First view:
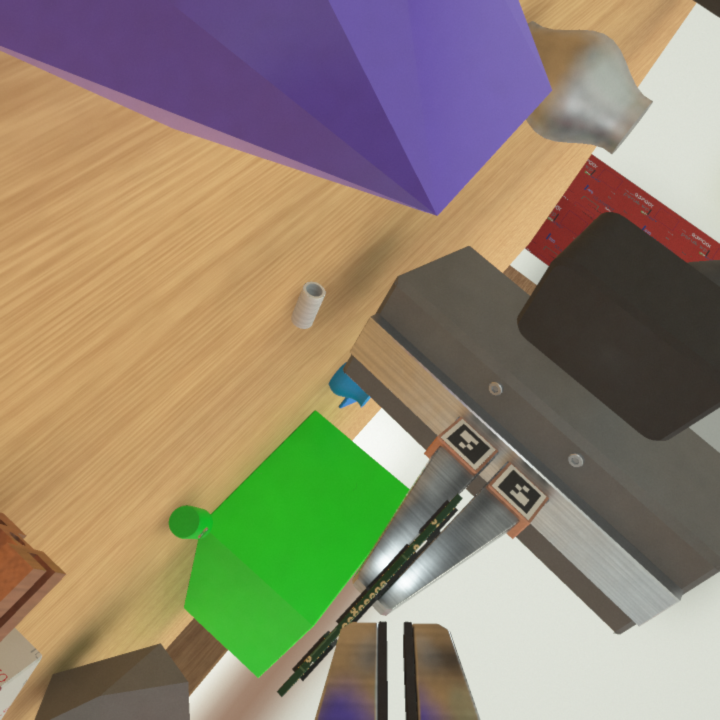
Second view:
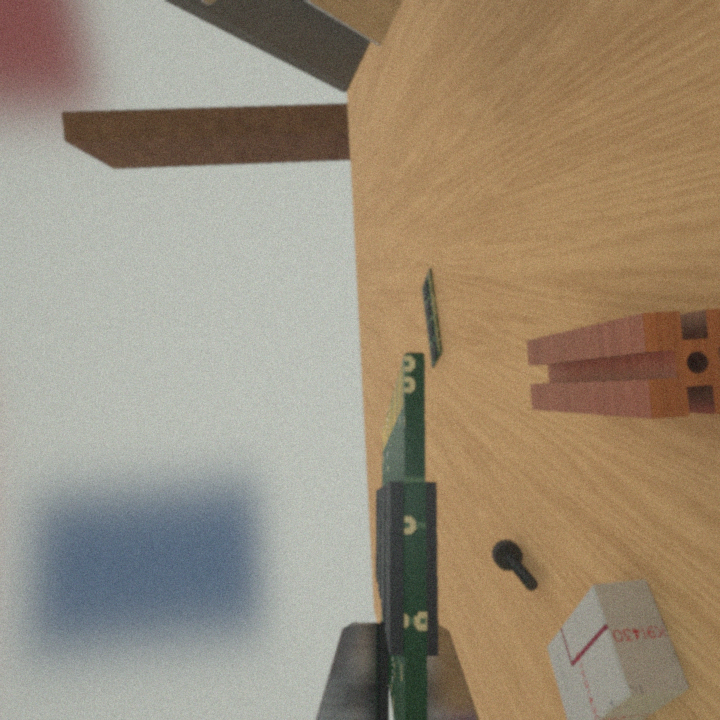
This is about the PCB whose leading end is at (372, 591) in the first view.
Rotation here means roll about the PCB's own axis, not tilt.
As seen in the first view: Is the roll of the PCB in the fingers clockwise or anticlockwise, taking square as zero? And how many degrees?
1° anticlockwise
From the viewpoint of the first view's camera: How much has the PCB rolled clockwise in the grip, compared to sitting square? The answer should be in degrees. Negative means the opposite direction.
-1
